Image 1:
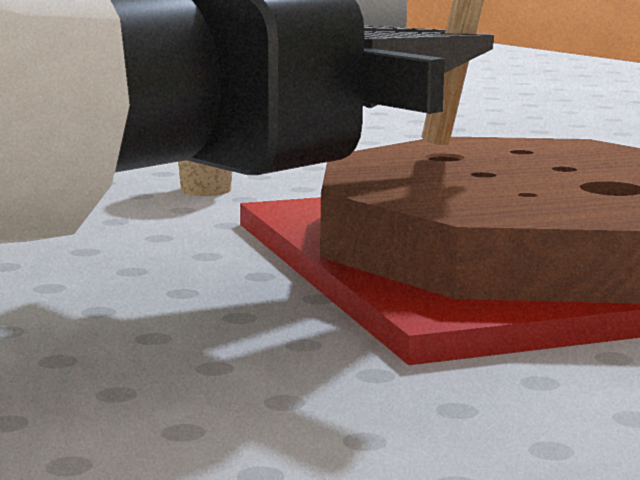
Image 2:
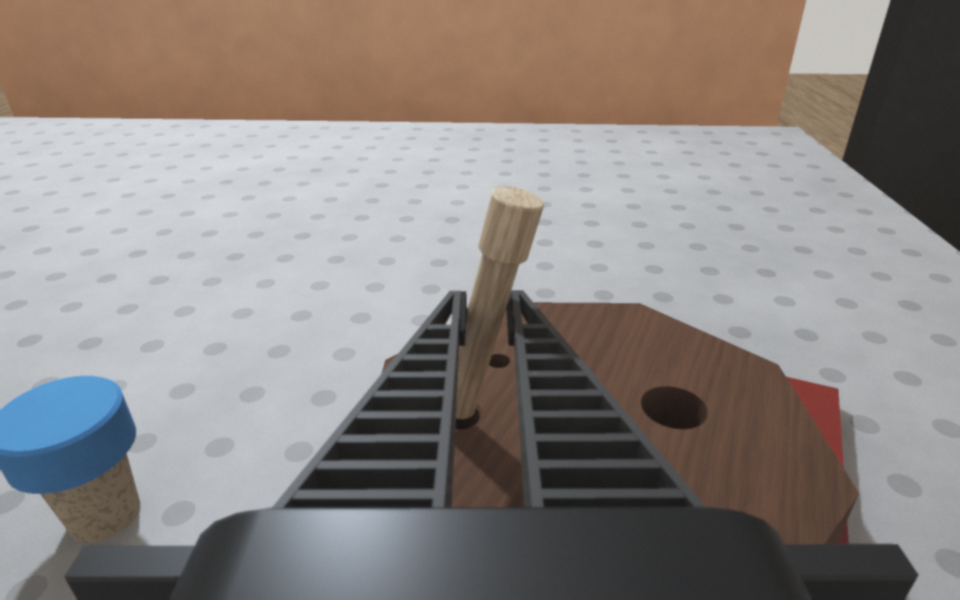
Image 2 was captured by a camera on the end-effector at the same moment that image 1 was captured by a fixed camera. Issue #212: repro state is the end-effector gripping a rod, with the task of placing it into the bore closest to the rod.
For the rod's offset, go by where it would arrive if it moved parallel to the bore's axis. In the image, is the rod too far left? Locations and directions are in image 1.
Yes
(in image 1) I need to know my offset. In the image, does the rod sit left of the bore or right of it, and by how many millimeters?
Left of it, 3.2 mm
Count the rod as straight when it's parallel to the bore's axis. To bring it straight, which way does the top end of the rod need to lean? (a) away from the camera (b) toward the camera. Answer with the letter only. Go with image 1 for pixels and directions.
a
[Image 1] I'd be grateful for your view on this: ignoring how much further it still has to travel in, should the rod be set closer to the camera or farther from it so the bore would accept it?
farther
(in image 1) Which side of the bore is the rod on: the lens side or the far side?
the lens side
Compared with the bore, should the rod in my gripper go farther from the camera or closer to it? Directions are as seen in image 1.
It should go farther from the camera.
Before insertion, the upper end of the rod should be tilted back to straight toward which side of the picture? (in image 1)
Left
